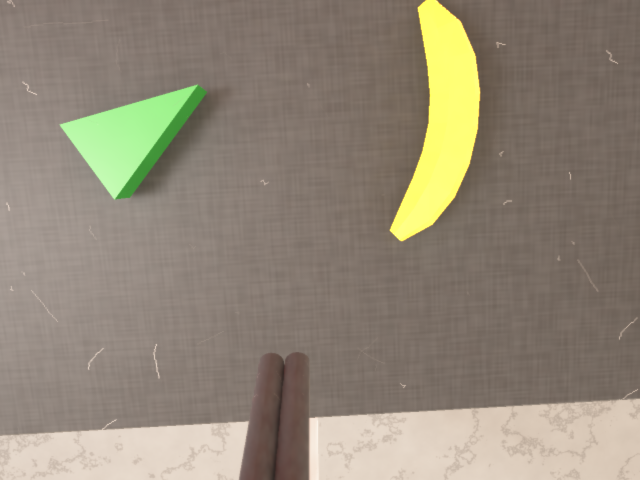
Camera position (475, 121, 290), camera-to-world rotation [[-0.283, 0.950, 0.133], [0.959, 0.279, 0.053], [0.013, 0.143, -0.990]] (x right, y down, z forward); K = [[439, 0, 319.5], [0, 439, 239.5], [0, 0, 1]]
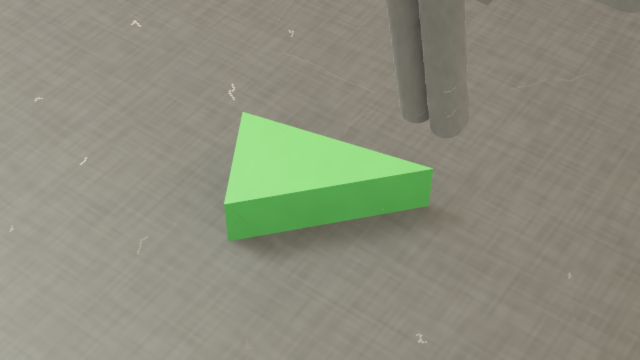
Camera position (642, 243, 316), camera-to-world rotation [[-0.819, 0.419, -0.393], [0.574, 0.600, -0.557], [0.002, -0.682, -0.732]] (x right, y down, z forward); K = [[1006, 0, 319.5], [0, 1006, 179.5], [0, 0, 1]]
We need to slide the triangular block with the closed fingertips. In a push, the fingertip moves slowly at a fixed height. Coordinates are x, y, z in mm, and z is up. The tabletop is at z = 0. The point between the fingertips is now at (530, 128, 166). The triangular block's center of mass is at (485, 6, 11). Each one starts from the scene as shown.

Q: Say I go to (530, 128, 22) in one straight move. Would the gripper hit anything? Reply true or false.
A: false

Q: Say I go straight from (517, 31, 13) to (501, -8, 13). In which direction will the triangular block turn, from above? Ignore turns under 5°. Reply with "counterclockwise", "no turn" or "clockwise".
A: clockwise

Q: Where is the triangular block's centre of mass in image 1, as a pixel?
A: (131, 138)

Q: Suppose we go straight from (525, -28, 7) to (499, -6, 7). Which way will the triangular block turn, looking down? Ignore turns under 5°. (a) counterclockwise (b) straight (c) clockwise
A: b

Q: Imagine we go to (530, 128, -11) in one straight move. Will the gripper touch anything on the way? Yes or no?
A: Yes

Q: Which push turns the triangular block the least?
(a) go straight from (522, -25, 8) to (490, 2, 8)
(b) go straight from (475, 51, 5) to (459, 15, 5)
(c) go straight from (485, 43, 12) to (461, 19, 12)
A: (a)

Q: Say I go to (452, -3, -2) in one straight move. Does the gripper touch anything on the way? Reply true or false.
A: true

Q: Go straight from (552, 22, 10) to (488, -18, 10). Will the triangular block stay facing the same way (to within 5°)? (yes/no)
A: no

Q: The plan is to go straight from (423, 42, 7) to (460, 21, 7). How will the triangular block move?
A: It slides, and turns clockwise by about 15° (seen from above).

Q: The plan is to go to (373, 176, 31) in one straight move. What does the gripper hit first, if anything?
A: Nothing

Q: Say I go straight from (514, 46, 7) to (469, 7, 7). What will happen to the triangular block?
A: It slides, and turns counterclockwise by about 35° (seen from above).

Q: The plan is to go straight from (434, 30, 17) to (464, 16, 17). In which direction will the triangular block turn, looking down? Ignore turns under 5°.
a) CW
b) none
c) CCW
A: a

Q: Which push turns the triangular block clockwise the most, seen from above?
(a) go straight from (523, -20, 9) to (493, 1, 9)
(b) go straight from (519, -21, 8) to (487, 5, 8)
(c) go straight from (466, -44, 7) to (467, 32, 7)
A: (c)

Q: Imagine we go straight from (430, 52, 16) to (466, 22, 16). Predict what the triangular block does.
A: It slides along with almost no turn.

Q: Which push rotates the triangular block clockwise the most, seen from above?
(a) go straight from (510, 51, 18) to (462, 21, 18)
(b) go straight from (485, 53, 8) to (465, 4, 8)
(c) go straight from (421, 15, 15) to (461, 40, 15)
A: (c)
